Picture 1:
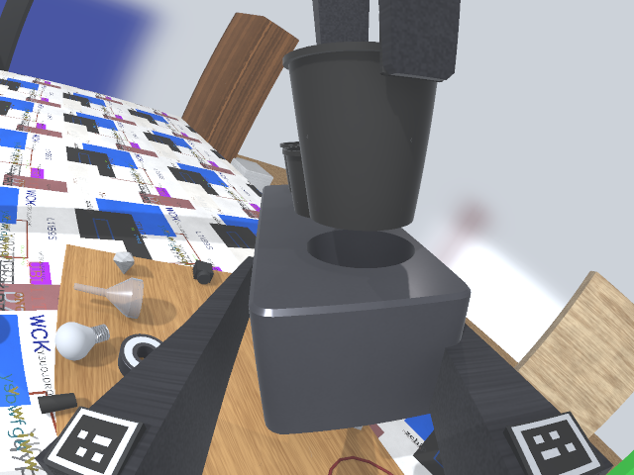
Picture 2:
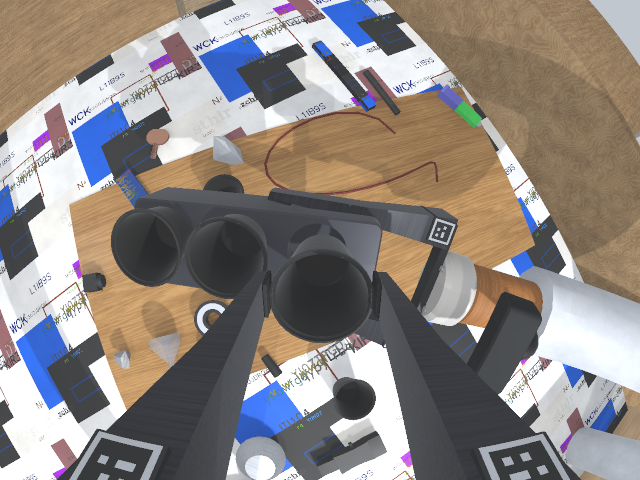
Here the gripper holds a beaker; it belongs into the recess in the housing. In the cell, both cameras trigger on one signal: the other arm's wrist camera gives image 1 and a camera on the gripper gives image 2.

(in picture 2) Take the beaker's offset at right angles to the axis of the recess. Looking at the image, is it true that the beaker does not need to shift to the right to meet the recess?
Yes
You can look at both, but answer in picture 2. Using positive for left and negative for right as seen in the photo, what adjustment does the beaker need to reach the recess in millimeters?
+3 mm
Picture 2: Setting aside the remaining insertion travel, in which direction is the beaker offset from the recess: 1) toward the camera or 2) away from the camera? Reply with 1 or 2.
2
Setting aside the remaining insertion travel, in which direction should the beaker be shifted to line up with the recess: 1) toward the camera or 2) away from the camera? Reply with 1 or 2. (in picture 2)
1
